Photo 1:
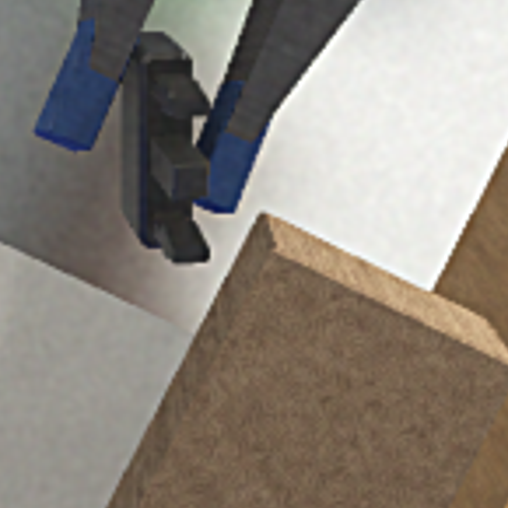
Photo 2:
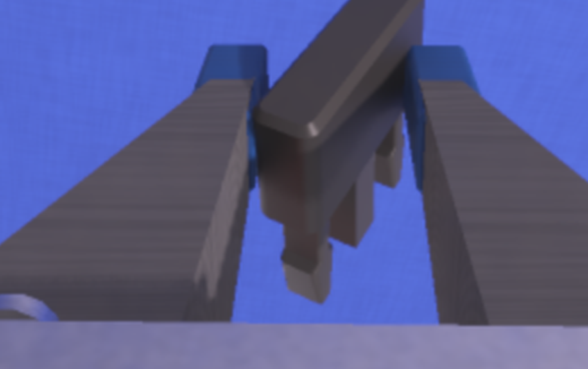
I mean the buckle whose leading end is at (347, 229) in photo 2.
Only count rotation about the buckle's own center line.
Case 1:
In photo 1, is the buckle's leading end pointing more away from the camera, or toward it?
toward
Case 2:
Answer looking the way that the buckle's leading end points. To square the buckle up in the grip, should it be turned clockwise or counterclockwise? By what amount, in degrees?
counterclockwise, 28°
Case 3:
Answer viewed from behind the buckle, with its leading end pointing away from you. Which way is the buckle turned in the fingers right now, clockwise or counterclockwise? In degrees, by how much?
clockwise, 28°
